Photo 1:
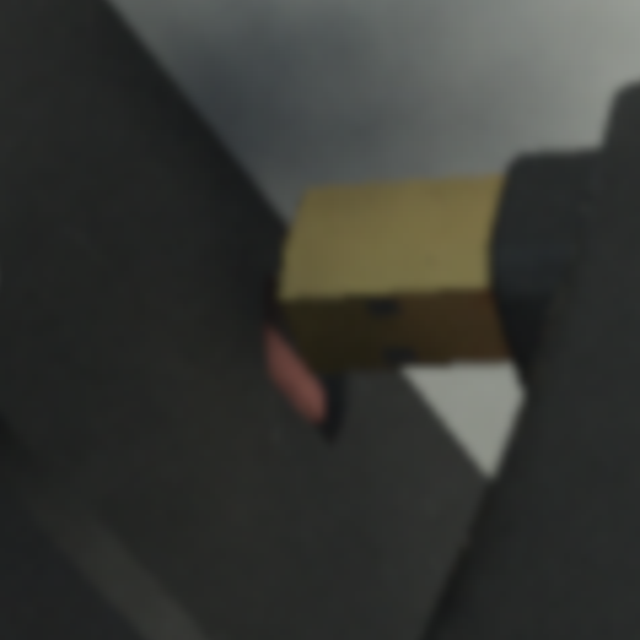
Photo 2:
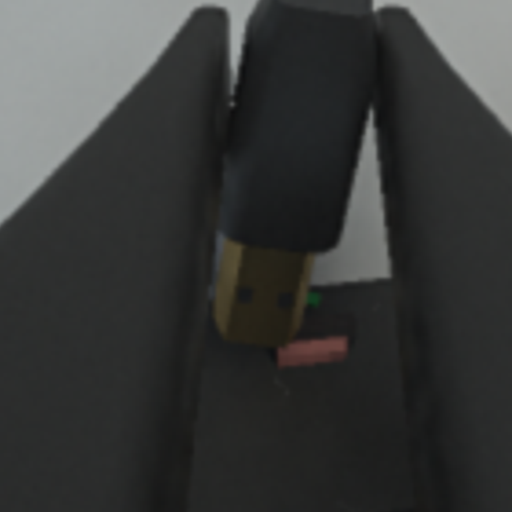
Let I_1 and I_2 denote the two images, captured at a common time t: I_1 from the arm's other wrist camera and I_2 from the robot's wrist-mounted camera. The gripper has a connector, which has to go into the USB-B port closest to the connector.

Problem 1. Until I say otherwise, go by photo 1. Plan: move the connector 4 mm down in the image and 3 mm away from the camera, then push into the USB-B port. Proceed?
No. Tilt the connector's rear end 21 degrees up in the image, pivoting on its tip. Then make that move, and guide it straight in.
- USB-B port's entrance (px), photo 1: (304, 363)
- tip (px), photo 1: (306, 288)
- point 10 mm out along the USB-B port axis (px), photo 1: (460, 287)
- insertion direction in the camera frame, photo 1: [-0.88, 0.45, 0.18]
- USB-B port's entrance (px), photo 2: (310, 339)
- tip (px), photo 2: (256, 317)
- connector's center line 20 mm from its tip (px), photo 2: (292, 140)
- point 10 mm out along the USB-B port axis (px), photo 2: (296, 240)
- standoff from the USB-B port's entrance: 3 mm
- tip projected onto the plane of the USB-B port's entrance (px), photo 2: (261, 346)
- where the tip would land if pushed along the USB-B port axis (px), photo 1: (259, 311)

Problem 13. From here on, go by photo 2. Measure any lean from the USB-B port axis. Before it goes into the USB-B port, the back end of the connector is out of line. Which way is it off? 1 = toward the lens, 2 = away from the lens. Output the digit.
1

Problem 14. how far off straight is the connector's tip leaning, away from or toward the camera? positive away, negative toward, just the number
+15°
